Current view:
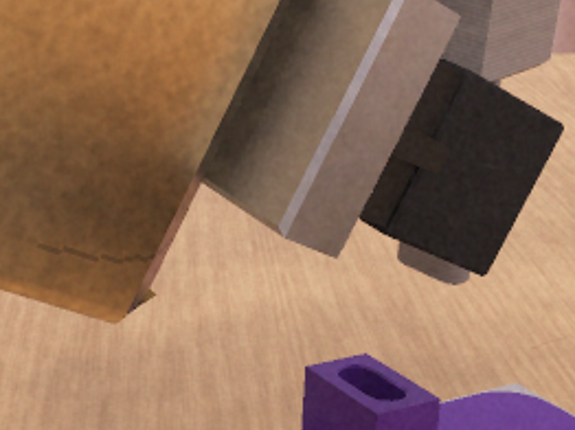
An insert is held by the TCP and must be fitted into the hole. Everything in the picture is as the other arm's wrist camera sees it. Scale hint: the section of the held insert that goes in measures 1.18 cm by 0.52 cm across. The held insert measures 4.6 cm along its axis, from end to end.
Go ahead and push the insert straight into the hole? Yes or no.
No. Tilt the insert's top 2° left and 8° to the far side, pivoting on its tip. Roll it 15° clockwise, as seen from its top. Move the insert 7.2 mm left and 8.1 mm to the near side. Then push it straight in.
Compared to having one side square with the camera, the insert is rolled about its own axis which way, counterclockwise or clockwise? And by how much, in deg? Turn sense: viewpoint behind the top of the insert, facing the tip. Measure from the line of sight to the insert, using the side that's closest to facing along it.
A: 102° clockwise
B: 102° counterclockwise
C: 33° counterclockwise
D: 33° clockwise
D
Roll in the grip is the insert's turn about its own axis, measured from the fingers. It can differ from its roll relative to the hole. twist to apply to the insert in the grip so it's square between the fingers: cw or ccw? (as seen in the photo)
cw
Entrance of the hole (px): (371, 382)
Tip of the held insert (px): (432, 268)
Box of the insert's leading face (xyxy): [396, 252, 468, 285]
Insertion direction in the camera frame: [-0.05, 0.94, 0.35]
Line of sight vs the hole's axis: 66°
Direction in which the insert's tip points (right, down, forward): [-0.06, 0.88, 0.47]
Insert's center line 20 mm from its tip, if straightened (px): (446, 135)
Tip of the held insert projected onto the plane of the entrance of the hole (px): (422, 365)
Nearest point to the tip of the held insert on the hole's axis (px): (380, 283)
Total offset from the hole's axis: 10.8 mm
